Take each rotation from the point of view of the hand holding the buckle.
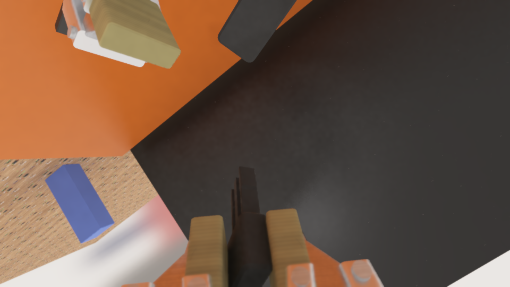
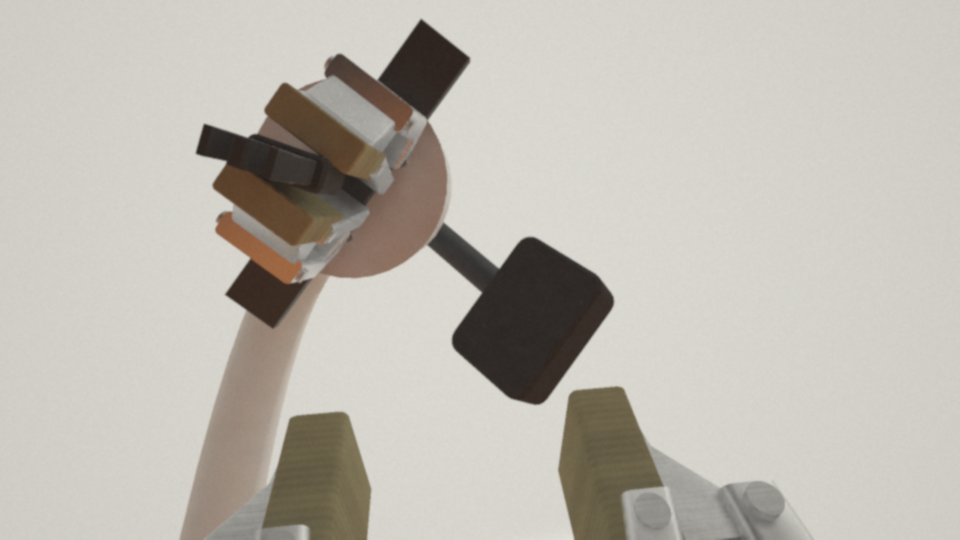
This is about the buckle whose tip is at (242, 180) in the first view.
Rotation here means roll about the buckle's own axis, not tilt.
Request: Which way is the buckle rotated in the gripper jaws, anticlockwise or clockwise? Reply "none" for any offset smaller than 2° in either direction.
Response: Clockwise
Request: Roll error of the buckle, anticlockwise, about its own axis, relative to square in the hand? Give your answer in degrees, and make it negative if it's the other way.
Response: -18
